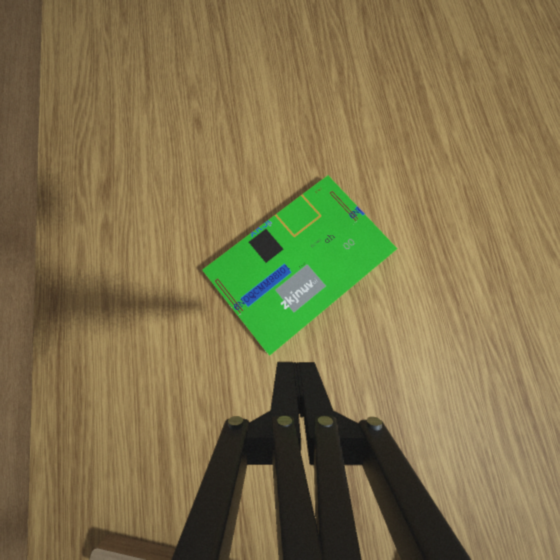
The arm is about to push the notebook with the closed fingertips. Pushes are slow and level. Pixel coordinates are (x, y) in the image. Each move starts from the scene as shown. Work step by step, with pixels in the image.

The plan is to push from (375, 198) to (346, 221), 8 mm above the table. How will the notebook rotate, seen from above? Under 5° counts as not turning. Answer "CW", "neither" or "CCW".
Center of mass: (300, 261)
Looking along the push, its line passes 2 mm right of the center of mass.
That leaves almost no lever to turn it.
Answer: neither

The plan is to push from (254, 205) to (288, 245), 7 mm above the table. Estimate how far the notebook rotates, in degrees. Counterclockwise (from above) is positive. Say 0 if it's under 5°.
Center of mass: (300, 261)
Looking along the push, its line passes 1 mm left of the center of mass.
That leaves almost no lever to turn it.
Answer: 0
